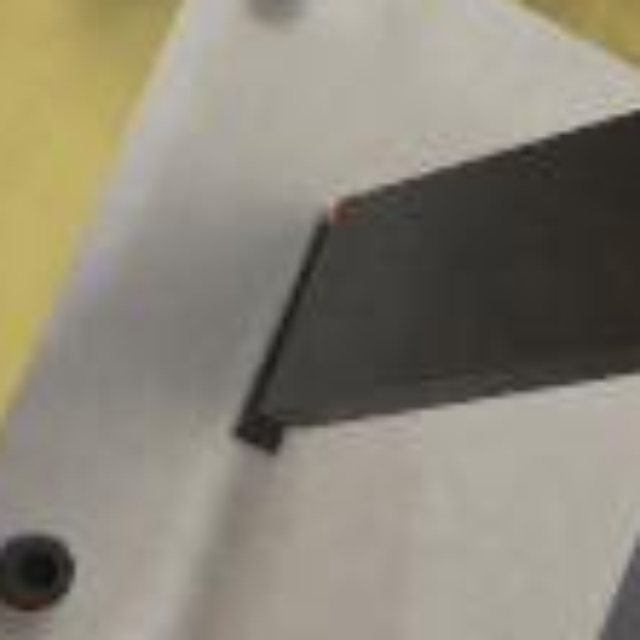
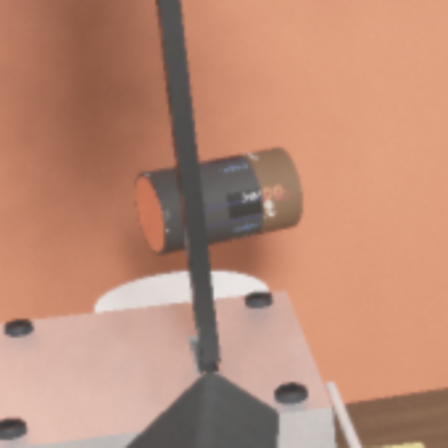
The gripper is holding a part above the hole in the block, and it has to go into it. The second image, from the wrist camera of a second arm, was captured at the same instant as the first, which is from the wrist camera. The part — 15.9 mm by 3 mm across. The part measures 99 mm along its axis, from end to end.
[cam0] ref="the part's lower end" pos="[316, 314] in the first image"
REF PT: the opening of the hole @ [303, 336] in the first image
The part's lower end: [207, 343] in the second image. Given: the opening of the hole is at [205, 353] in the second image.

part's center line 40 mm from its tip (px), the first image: [620, 243]
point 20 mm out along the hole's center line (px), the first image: [435, 324]
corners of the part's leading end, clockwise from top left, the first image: [337, 200], [374, 218], [295, 431], [257, 414]
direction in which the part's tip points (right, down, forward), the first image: [-0.61, 0.13, 0.78]
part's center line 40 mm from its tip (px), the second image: [178, 93]
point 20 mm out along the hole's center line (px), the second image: [190, 233]
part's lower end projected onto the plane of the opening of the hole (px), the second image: [209, 355]
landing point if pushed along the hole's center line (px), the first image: [304, 315]

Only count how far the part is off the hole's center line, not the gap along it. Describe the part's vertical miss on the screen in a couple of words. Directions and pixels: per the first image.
Too far up

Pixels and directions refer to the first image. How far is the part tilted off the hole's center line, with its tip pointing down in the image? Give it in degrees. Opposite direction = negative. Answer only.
3

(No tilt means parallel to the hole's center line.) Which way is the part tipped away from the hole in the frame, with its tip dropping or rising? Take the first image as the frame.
dropping

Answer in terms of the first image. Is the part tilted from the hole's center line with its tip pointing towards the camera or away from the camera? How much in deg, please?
towards, 1°

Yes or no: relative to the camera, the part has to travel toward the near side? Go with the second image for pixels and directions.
No

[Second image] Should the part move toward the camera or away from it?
away

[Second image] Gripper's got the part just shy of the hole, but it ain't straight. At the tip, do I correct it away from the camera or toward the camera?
Toward

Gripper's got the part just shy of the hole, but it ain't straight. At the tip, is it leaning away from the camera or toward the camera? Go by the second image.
Away
